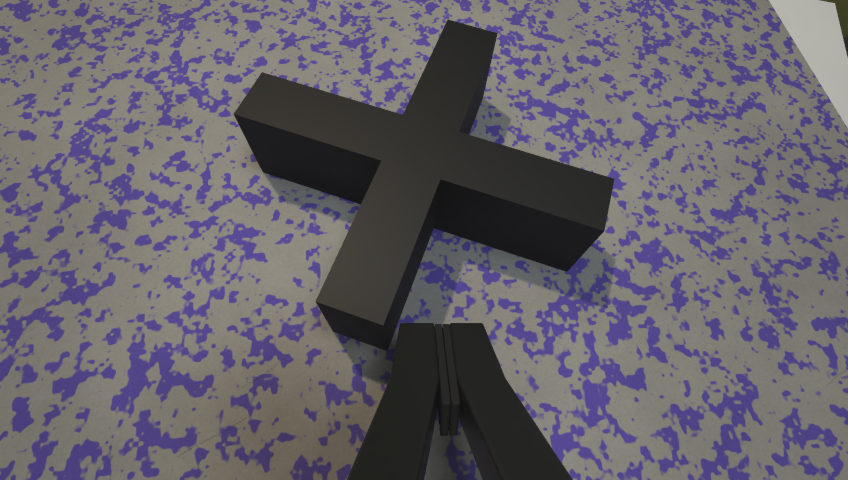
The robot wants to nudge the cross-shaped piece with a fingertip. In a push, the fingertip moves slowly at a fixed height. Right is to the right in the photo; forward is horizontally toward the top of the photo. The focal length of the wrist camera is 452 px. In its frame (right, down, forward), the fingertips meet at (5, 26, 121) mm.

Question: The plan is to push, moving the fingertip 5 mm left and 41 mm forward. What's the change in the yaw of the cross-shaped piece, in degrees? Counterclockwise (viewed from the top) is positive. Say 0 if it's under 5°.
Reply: -13

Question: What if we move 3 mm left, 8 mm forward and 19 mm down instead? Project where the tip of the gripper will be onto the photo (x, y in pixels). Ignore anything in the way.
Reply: (427, 327)

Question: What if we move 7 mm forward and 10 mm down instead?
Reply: (438, 322)

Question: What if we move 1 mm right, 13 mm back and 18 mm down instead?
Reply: (440, 395)
